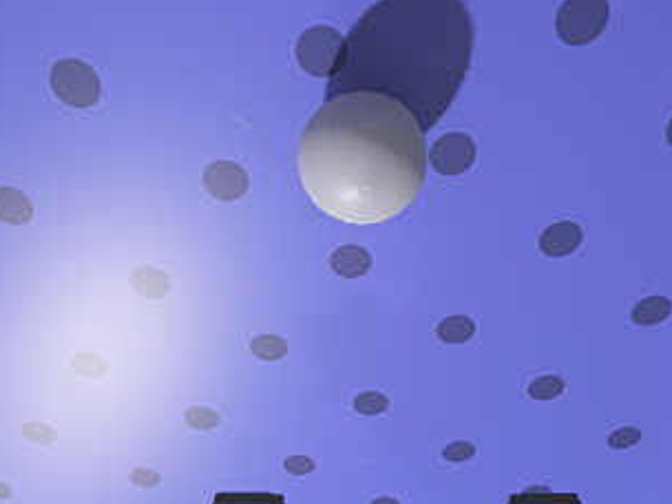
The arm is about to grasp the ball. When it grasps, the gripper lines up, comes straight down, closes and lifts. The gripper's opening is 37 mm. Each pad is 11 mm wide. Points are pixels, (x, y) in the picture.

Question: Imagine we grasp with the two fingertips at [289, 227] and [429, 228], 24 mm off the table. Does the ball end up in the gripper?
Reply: No.
